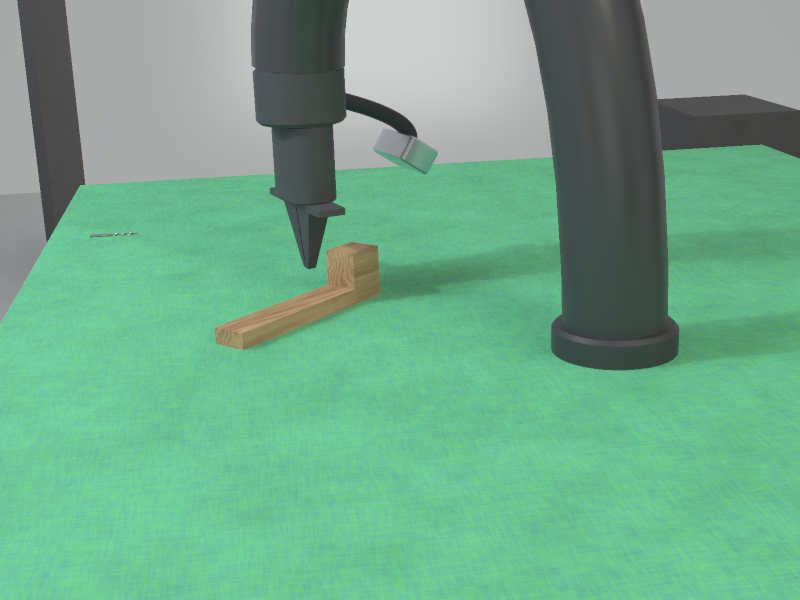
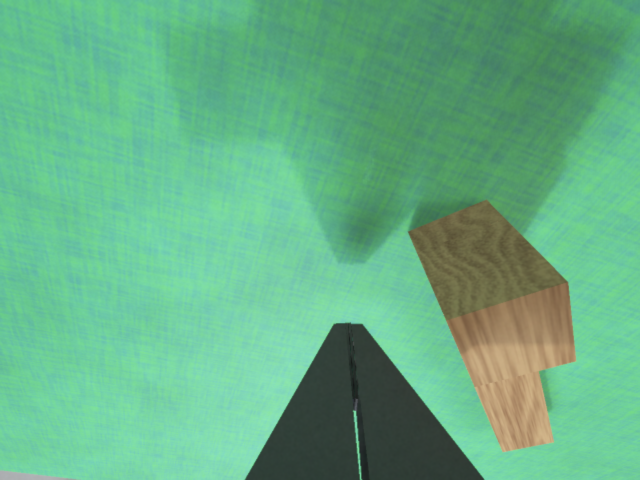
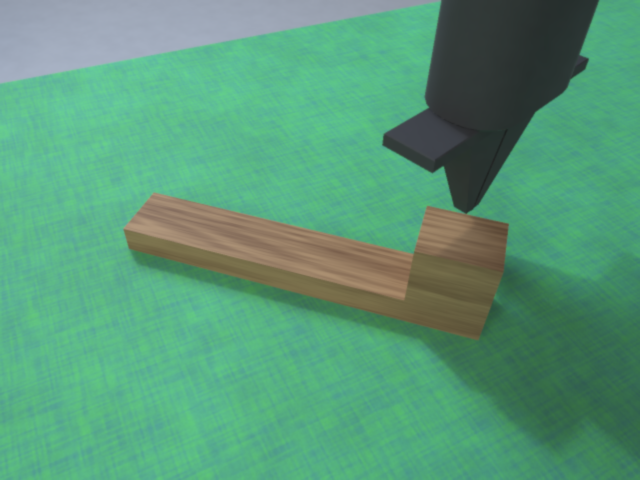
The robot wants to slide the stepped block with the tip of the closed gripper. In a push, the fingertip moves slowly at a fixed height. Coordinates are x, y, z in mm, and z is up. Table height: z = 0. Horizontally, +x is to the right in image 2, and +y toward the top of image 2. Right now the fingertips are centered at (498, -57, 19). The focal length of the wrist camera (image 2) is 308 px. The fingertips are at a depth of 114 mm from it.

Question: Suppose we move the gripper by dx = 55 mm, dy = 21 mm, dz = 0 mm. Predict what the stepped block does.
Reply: It slides, and turns clockwise by about 25° (seen from above).

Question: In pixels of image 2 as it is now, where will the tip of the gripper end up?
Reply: (514, 286)

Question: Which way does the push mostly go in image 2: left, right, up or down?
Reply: right

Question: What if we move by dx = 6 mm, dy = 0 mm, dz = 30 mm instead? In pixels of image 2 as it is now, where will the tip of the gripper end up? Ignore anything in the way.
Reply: (374, 409)

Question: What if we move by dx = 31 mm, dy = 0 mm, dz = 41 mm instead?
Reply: (477, 453)
